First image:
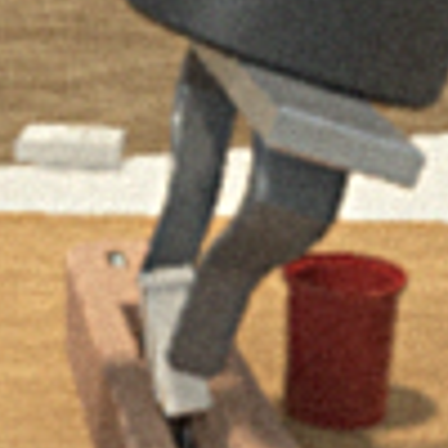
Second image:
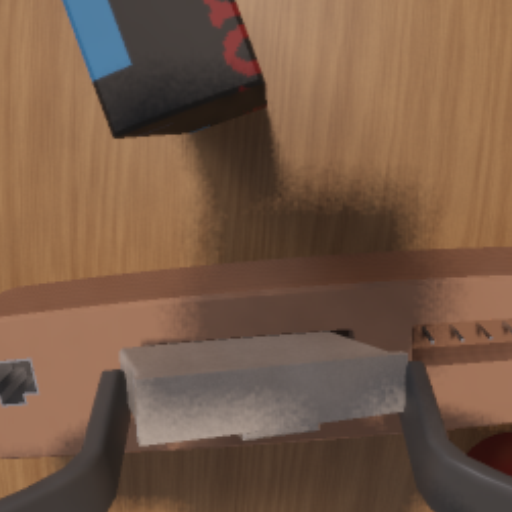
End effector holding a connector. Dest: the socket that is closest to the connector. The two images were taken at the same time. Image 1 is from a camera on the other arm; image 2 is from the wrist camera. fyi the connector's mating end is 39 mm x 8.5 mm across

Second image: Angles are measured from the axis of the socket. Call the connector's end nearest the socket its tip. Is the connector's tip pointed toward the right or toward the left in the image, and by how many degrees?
Toward the left, 18.7°
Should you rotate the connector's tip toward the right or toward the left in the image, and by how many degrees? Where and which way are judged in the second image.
Toward the right, 18.7°
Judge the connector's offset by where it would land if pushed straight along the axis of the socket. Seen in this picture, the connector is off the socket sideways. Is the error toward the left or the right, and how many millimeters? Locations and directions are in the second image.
Toward the left, 3.7 mm
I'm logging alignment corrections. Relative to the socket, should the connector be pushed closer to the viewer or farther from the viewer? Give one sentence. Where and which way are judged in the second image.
It should be pushed farther from the viewer.
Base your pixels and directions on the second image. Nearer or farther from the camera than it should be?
nearer
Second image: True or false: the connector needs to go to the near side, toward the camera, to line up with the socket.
False
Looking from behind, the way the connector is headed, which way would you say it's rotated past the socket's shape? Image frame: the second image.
Clockwise.
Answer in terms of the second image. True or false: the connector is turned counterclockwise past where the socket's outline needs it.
False
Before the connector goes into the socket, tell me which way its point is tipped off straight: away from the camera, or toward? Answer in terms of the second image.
Away
